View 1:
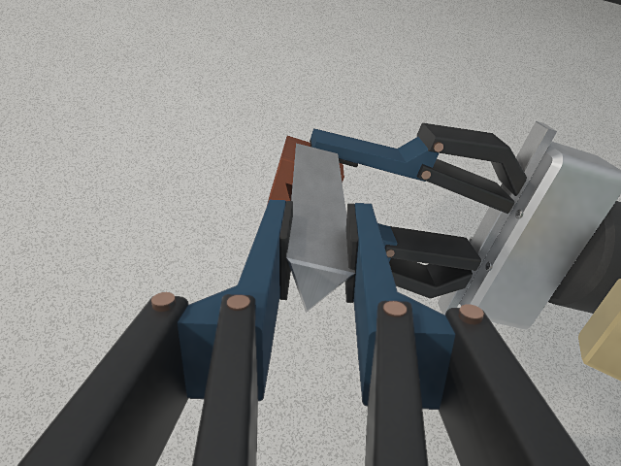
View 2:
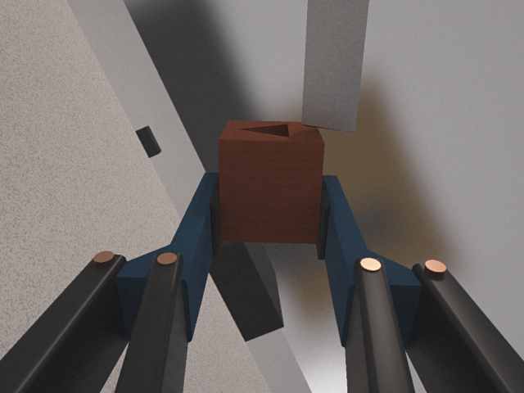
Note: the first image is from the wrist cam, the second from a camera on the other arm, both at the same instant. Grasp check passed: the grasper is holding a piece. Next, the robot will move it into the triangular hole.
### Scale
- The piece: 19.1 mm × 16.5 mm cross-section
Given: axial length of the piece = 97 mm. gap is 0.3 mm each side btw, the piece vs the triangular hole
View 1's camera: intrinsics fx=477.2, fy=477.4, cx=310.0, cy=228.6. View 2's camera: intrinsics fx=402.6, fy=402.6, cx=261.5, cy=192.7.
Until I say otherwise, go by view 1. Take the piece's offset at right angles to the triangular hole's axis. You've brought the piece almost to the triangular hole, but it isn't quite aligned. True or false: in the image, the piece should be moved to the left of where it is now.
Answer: True

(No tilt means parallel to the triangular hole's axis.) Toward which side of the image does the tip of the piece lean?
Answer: Left

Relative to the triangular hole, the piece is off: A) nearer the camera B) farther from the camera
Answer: A

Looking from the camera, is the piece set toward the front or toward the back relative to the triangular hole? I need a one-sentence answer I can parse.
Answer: It is set toward the front.

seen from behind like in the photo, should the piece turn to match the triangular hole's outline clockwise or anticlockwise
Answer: clockwise

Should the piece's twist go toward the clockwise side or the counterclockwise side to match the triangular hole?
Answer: clockwise

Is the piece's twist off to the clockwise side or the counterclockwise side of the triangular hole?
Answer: counterclockwise
